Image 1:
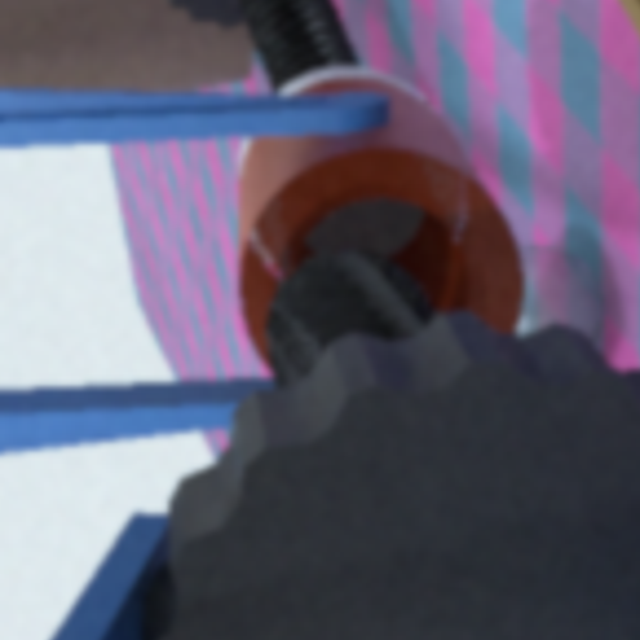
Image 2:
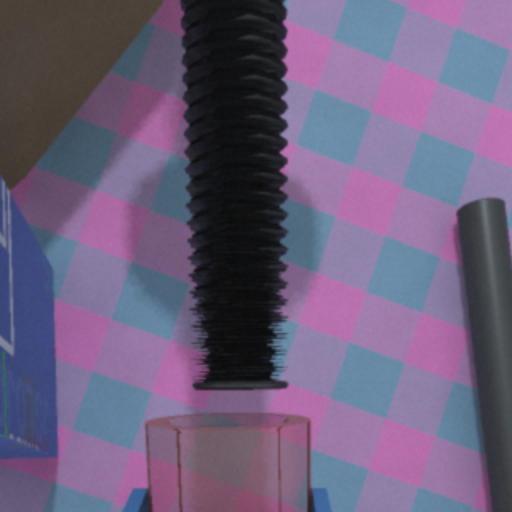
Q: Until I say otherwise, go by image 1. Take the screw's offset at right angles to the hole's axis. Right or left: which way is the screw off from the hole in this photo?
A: It's off to the left.

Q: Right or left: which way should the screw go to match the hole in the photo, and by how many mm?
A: Right, 4.7 mm

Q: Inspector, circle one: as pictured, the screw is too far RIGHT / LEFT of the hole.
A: Left

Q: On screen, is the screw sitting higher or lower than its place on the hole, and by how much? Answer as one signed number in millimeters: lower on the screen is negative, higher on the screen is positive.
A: -3.1 mm

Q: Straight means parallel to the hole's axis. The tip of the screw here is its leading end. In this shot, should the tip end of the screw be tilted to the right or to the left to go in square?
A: It should be tilted to the right.

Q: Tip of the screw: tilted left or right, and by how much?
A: Left by 3°
